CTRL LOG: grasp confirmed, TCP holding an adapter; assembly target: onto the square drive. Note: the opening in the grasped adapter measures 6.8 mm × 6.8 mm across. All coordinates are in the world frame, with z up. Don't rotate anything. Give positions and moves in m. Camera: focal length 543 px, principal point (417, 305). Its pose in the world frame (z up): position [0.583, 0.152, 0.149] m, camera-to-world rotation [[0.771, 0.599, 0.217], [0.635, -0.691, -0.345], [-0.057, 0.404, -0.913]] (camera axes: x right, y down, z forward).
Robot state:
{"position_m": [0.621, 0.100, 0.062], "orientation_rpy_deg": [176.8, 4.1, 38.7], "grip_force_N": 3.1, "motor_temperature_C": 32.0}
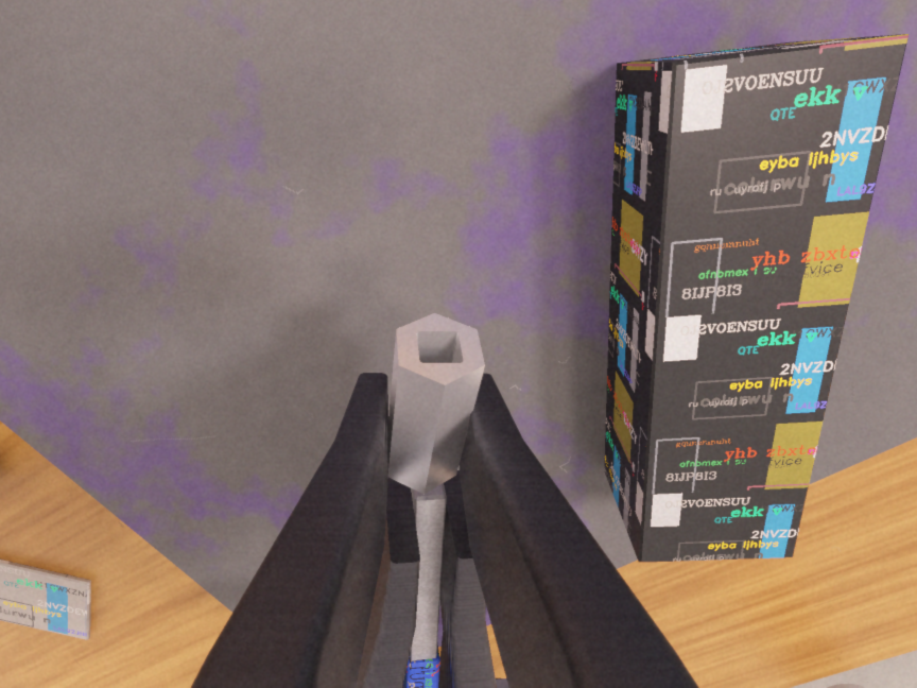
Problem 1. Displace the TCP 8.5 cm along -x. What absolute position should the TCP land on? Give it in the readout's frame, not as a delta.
[0.536, 0.100, 0.062]
